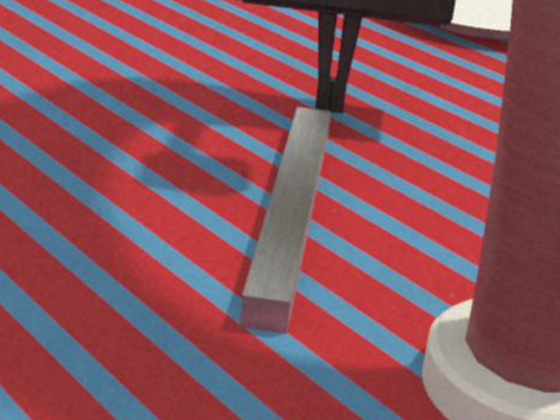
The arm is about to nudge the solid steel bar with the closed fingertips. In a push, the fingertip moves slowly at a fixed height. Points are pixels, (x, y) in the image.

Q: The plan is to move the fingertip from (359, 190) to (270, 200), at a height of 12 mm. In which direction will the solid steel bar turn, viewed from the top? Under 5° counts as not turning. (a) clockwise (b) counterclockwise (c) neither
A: c
